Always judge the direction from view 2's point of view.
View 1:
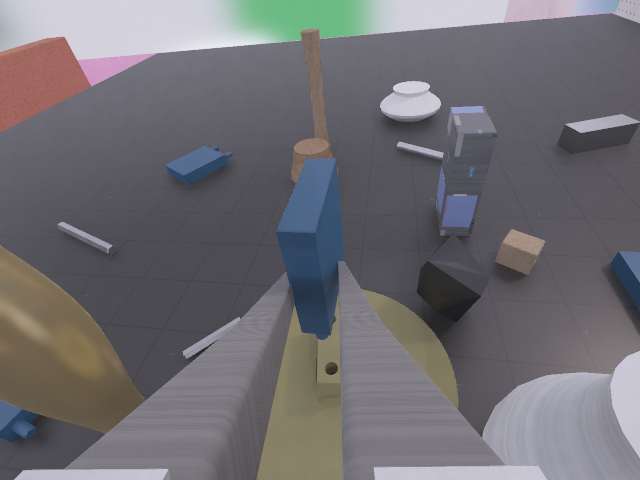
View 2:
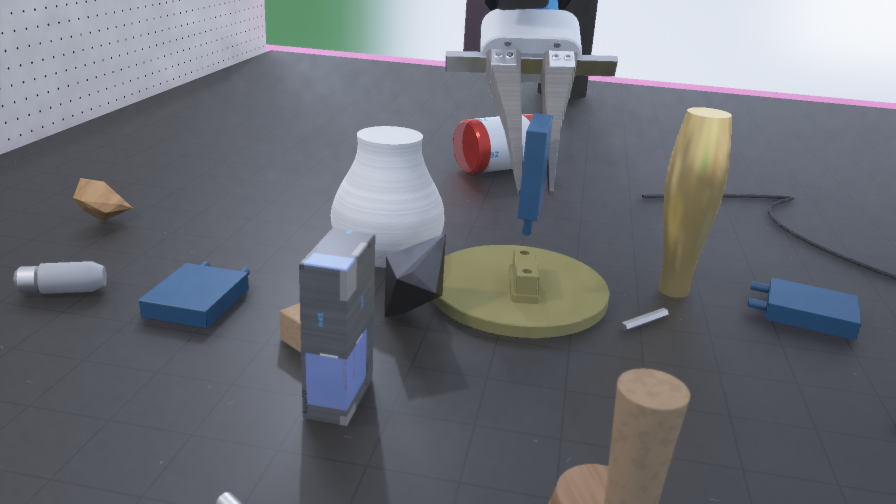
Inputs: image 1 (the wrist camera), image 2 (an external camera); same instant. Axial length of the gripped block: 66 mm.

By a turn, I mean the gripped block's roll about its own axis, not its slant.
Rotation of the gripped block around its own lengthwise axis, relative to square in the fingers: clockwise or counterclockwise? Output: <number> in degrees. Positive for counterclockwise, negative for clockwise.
-10
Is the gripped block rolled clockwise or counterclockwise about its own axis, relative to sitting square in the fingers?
clockwise
